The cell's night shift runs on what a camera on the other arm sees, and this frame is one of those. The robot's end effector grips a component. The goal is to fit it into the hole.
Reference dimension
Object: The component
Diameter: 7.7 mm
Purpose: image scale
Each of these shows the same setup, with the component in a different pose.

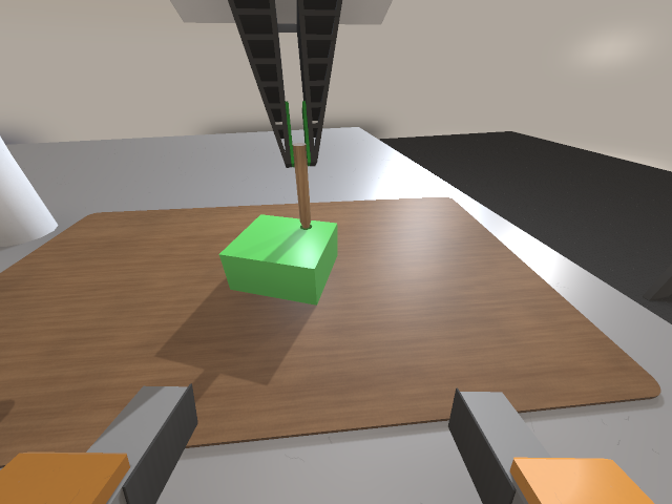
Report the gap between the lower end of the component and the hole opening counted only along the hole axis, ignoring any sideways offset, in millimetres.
0.1 mm

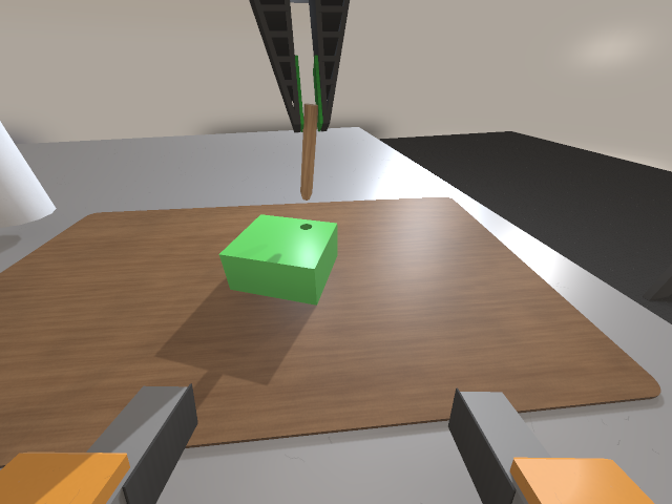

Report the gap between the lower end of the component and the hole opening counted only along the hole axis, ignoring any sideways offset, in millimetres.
20.7 mm

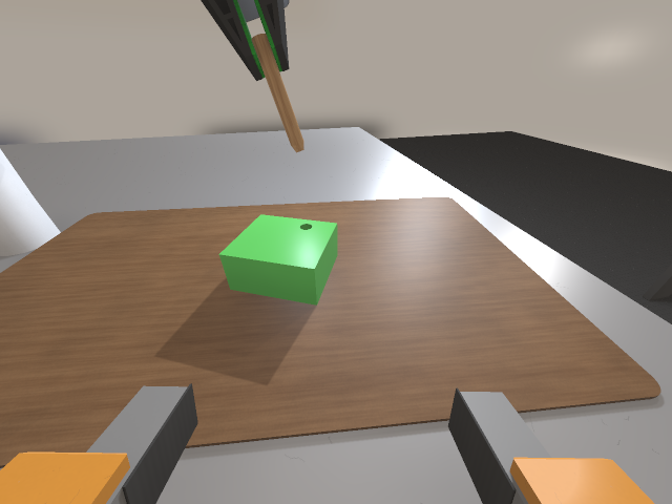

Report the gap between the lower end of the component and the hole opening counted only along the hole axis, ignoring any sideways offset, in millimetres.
52.7 mm

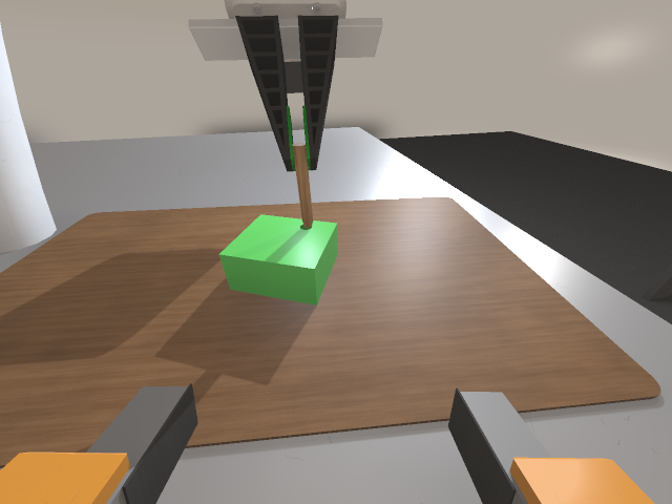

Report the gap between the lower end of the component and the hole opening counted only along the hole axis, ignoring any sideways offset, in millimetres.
0.2 mm

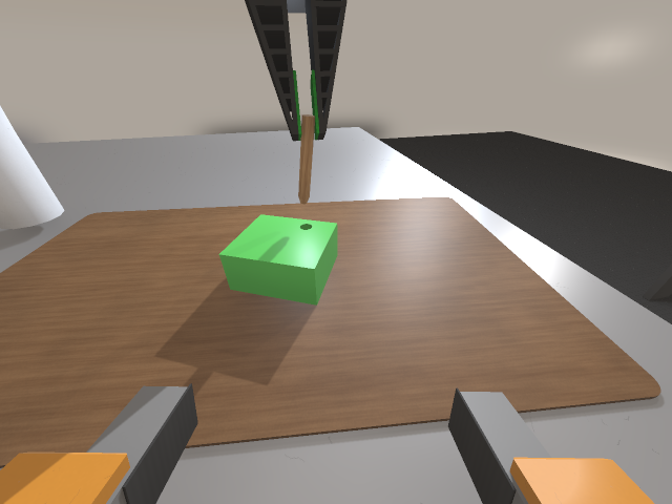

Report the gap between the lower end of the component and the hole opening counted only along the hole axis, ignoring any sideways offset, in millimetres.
14.4 mm

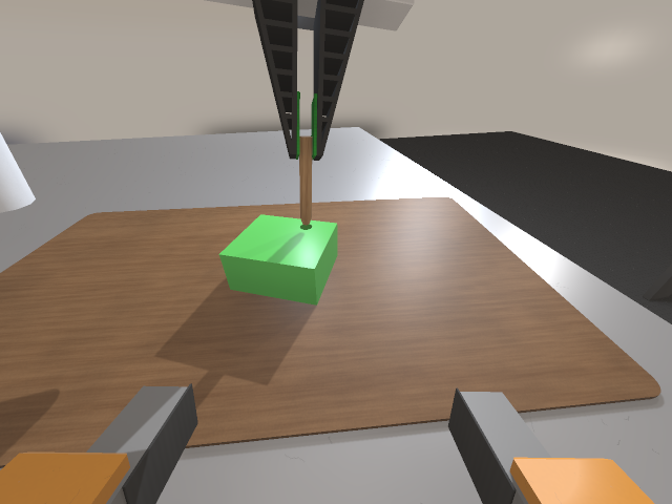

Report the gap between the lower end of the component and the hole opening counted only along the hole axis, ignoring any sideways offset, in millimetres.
4.4 mm

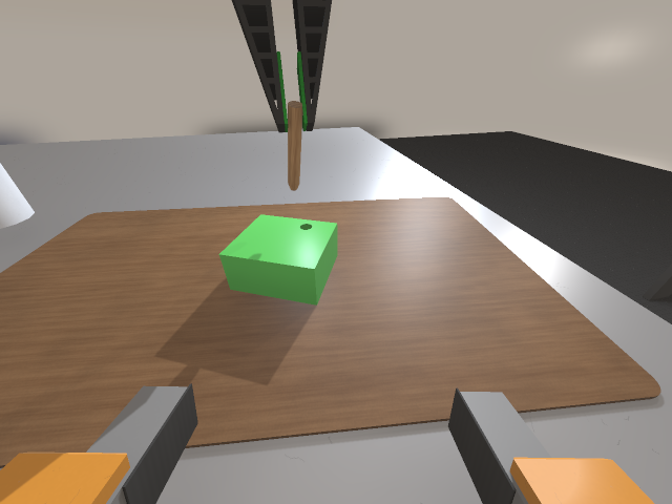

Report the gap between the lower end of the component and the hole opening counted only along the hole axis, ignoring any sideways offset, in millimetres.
24.7 mm

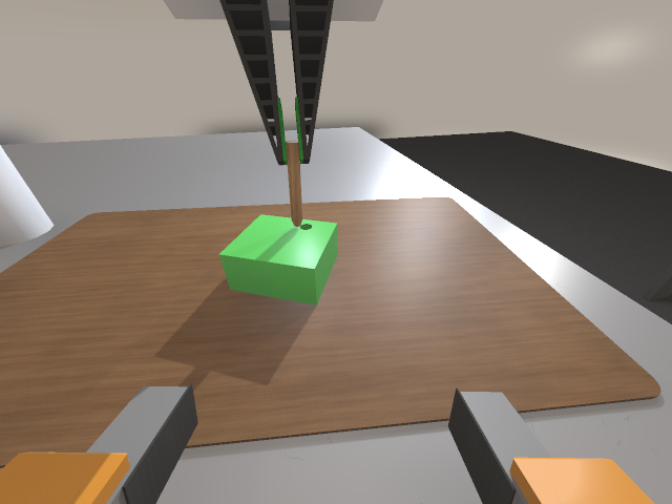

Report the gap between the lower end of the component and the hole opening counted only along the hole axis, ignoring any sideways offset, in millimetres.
1.8 mm
